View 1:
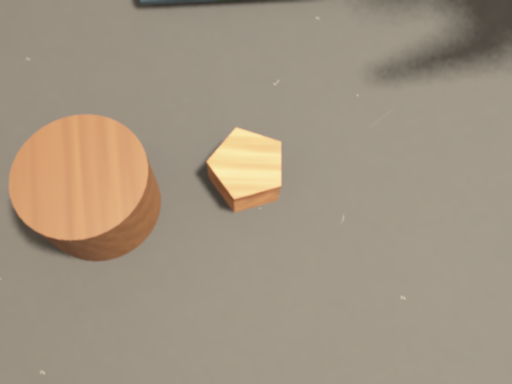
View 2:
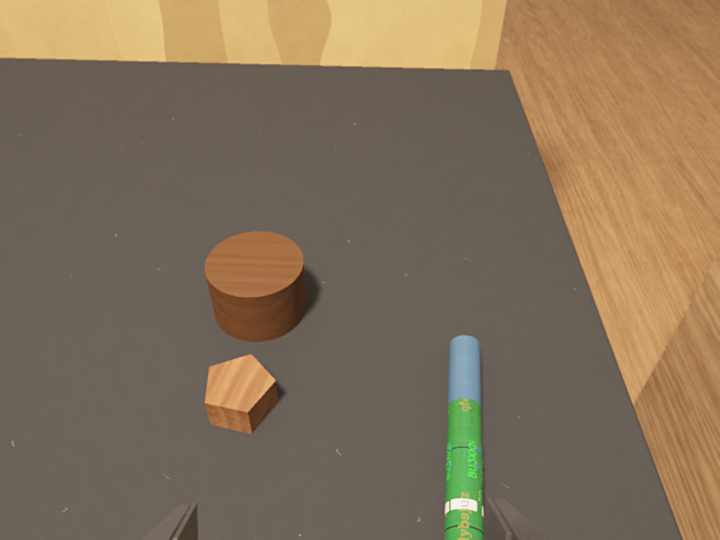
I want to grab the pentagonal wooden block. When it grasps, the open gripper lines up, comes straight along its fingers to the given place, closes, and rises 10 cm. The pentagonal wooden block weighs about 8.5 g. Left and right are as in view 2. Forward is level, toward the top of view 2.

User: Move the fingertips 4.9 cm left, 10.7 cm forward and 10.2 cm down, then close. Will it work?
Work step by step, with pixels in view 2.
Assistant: Open fingertips: (174, 396) and (317, 395)
Their height above the table: 1.3 cm
Way in: clear.
The fingers overlap it by 1.4 cm from their tips.
Width at the pads: 3.0 cm
Once gripped, the pads press on it about 20° from head-on.
Weight: about 8.5 g
Center of mass: (240, 393)
The pads can hold that.
Answer: Yes
